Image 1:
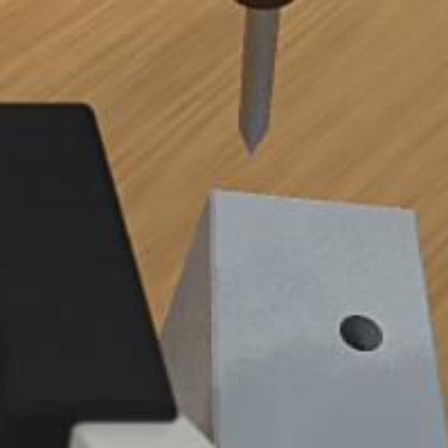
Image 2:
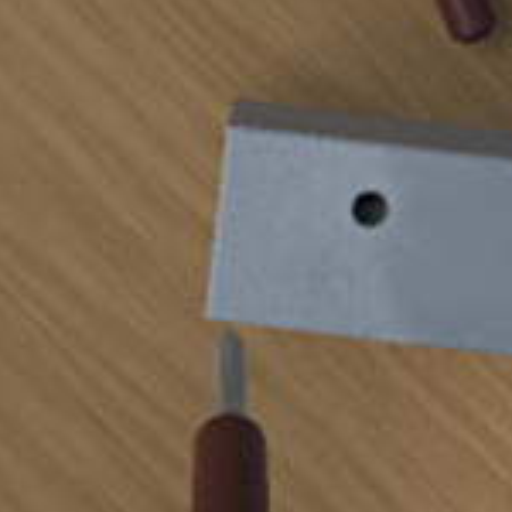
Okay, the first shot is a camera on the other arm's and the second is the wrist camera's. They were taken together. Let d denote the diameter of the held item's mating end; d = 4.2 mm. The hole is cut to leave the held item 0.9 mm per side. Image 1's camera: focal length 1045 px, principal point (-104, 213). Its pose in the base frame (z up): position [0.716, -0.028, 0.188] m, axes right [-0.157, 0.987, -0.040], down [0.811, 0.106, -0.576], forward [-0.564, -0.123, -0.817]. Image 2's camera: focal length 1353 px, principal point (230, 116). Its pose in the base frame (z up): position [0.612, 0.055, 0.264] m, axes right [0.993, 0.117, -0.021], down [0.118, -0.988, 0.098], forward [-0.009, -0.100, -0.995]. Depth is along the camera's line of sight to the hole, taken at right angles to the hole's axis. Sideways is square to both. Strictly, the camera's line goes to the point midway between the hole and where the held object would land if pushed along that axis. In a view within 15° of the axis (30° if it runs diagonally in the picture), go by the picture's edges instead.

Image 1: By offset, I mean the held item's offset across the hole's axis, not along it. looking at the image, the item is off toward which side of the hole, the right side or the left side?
the left side
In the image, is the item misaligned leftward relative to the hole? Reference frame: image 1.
Yes
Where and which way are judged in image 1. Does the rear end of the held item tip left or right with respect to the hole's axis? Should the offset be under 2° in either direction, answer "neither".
Left
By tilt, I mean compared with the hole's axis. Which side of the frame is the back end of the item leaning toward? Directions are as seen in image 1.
Left
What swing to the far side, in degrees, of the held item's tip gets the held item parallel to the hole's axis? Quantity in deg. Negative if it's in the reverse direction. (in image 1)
-6
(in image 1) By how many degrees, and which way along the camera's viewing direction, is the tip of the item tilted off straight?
6° away from the camera
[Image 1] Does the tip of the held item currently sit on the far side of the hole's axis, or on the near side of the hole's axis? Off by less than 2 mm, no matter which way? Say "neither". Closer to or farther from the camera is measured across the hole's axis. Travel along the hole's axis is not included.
Far side
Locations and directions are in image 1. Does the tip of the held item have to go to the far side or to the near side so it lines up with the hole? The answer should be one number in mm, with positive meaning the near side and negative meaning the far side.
10.9
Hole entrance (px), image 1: (361, 333)
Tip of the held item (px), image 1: (251, 152)
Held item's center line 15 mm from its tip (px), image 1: (256, 85)
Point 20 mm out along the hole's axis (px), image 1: (410, 258)
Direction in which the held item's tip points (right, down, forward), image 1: [0.22, 0.55, 0.80]
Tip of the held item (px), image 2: (230, 328)
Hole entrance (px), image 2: (370, 209)
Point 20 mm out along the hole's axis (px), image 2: (381, 232)
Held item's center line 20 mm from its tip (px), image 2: (230, 392)
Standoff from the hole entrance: 14.5 mm
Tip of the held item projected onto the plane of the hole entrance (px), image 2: (232, 305)
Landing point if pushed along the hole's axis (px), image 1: (229, 209)
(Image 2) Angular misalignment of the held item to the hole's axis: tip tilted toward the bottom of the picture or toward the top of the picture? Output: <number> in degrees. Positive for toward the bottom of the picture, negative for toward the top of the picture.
-11
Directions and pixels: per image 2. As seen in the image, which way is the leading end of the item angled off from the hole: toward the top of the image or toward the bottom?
top
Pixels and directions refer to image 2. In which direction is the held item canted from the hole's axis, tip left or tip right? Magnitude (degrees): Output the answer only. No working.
1° left
